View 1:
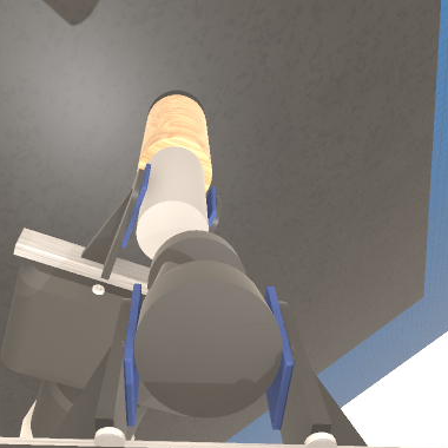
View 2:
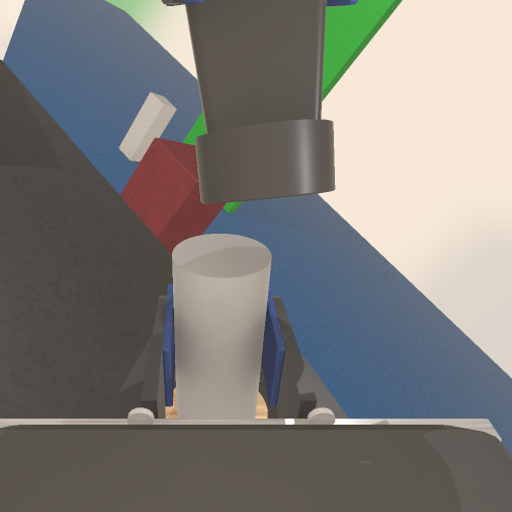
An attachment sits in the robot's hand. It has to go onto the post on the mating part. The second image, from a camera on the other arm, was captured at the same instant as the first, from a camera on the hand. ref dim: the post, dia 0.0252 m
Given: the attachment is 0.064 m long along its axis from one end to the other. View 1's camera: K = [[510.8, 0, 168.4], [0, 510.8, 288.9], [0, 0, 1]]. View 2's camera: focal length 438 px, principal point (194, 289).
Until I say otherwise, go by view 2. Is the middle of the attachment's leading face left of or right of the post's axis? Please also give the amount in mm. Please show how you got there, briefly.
Leading end at (266, 196), post at (221, 253)
Gap along the axis ≈ 16.0 mm
Pushed straight on, it lands at (261, 259)
Its miss has a component of 39.6 px right
Scale that way ≈ 4.01 px/mm
Offset = 39.6 / 4.01 = 9.9 mm
Answer: right, 9.9 mm
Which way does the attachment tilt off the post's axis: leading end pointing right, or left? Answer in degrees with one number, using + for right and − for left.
8
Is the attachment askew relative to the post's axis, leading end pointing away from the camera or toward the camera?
toward
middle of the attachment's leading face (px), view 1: (195, 275)
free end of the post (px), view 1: (172, 234)
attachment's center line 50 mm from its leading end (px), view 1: (204, 328)
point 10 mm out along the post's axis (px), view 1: (172, 248)
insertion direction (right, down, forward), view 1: [0.02, -0.57, 0.82]
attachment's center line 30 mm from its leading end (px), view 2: (257, 53)
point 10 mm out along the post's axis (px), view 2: (222, 216)
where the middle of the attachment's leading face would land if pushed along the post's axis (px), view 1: (194, 250)
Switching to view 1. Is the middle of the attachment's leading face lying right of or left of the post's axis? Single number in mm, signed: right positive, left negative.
7.7
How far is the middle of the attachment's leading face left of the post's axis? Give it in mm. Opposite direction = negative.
-7.7
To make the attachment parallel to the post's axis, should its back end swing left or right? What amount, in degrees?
left, 1°
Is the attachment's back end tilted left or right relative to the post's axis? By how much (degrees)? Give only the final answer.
right, 1°
